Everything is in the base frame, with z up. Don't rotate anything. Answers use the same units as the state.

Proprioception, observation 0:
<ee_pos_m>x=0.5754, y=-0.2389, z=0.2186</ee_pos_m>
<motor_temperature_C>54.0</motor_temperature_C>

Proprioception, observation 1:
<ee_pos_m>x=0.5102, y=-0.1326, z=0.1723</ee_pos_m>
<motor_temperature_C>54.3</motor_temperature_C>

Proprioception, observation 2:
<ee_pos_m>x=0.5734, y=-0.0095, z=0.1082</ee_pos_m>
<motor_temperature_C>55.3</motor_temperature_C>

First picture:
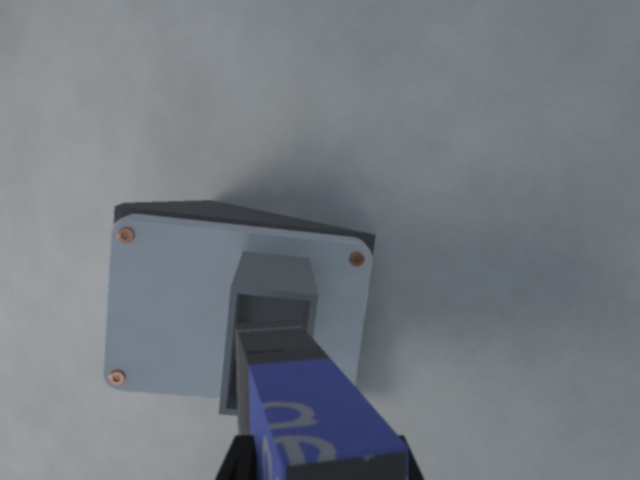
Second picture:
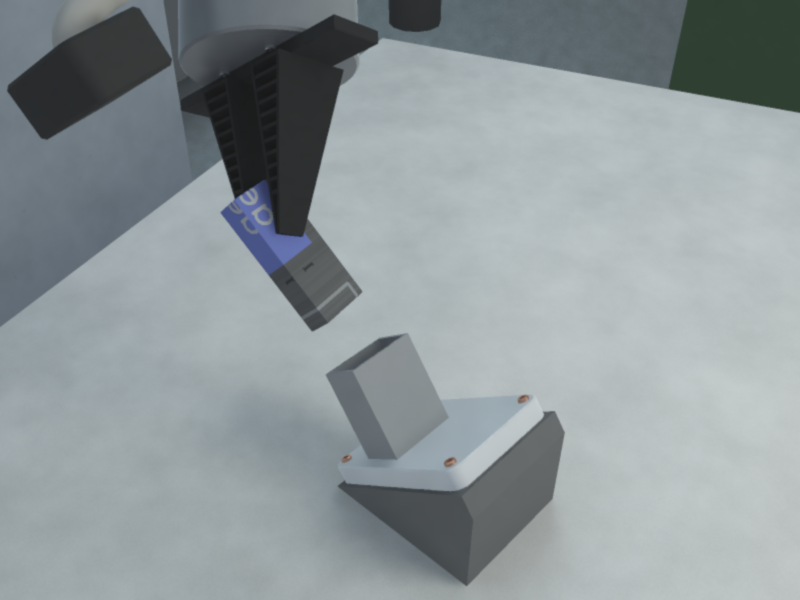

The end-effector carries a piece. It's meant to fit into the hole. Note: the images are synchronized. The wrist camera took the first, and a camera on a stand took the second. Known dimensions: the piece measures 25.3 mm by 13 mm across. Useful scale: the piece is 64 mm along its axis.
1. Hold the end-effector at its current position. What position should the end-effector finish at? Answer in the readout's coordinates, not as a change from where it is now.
x=0.5734, y=-0.0095, z=0.1082
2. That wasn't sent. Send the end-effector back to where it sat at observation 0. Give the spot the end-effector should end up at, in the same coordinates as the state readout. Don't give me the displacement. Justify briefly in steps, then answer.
Now at x=0.5734, y=-0.0095, z=0.1082
Move by x=0.0020, y=-0.2294, z=0.1104
x: 0.5734 + 0.0020 = 0.5754
y: -0.0095 - 0.2294 = -0.2389
z: 0.1082 + 0.1104 = 0.2186
Final answer: x=0.5754, y=-0.2389, z=0.2186
